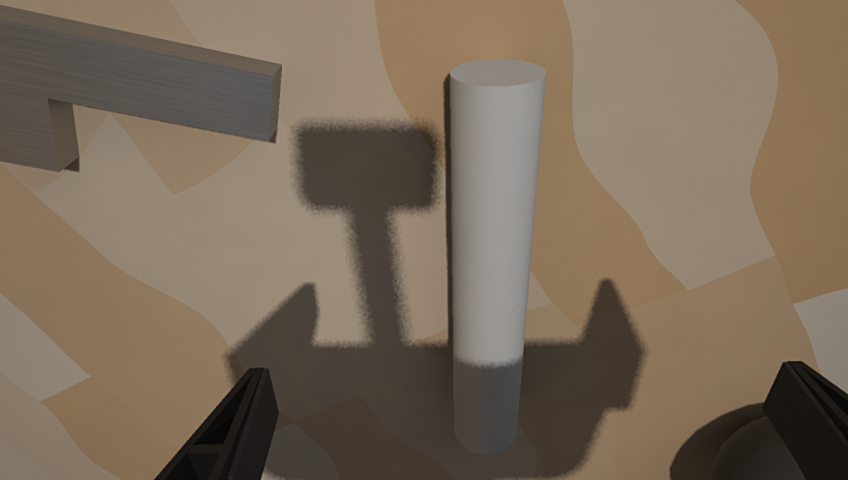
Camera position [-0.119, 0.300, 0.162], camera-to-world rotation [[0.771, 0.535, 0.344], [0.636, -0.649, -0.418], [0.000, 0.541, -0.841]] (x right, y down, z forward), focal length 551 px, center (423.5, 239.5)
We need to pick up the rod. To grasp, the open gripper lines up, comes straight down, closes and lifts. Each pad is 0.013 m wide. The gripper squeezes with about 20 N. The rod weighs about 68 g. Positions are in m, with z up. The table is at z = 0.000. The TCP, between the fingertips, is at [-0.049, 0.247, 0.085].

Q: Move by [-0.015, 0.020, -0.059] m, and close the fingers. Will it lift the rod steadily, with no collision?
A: No

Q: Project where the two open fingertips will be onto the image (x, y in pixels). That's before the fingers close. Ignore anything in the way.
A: [316, 154] and [691, 148]

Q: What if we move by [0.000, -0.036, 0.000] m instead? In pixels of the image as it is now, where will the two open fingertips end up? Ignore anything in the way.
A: [193, 473] and [630, 469]

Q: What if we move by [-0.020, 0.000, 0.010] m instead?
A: [163, 384] and [738, 377]

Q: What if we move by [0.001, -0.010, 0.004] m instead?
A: [246, 433] and [736, 428]

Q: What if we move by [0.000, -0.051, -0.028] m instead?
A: [202, 411] and [555, 407]

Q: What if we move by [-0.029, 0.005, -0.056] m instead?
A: [235, 171] and [613, 165]

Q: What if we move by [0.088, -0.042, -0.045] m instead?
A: [455, 464] and [736, 461]
